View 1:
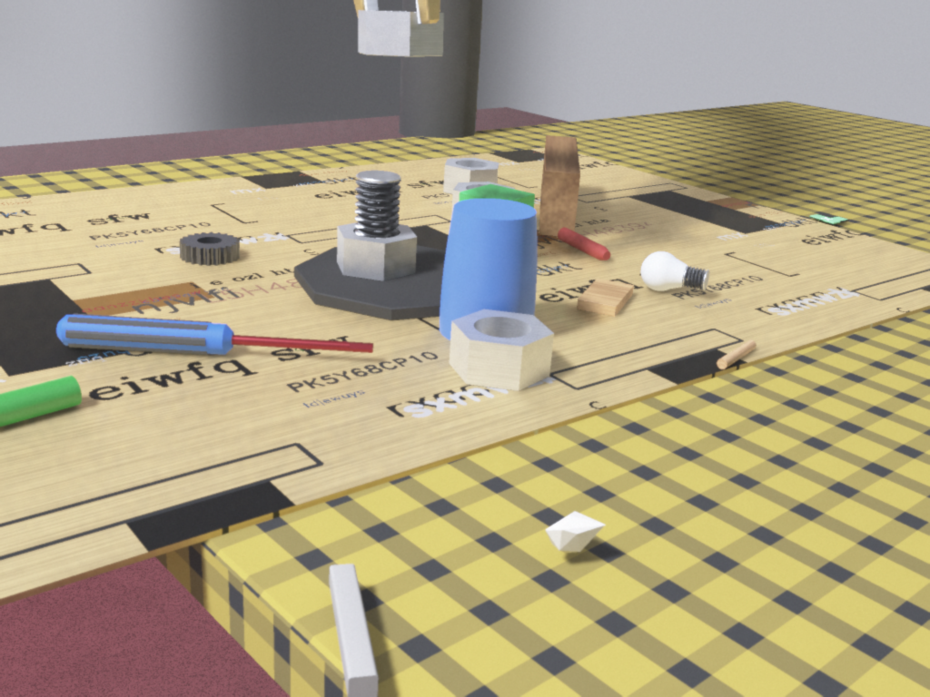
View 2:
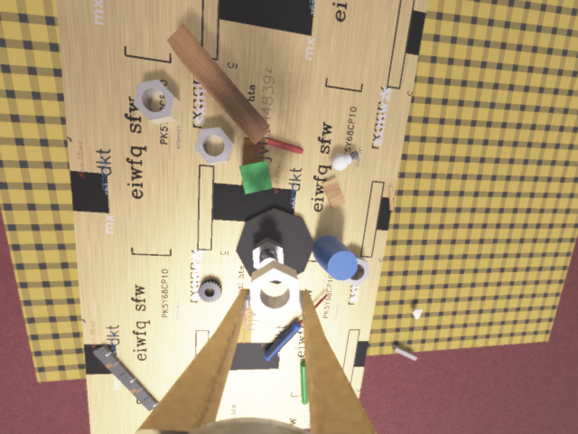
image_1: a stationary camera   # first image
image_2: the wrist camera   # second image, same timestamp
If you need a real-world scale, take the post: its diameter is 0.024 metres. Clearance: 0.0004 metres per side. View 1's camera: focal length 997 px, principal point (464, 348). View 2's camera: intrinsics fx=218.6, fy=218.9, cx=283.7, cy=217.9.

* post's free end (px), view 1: (378, 175)
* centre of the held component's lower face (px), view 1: (400, 54)
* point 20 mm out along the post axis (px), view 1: (379, 136)
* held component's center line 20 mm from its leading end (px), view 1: (400, 12)
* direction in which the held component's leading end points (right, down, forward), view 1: [-0.03, 0.95, 0.32]
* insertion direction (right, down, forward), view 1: [-0.06, 0.92, 0.38]
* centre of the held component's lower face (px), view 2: (274, 283)
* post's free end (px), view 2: (269, 267)
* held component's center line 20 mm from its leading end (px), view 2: (275, 294)
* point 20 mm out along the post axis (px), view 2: (270, 274)
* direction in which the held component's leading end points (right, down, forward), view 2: [-0.05, -0.17, 0.98]
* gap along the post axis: 60 mm
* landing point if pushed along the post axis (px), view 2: (270, 258)
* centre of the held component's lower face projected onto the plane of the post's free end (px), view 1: (395, 173)

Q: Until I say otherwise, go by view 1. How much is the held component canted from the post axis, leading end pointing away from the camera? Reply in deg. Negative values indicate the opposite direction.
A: -4

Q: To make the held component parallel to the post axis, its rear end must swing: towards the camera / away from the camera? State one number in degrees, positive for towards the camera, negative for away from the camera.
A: 4

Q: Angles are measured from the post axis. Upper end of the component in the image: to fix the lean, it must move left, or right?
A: right

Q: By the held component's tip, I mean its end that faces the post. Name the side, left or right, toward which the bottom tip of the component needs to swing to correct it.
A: left

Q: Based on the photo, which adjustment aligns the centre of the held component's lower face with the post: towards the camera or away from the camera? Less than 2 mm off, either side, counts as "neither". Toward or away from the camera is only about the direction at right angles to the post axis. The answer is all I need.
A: towards

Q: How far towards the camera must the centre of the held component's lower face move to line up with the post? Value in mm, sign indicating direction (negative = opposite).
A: 6

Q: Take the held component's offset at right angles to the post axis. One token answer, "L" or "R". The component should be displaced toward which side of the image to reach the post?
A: L
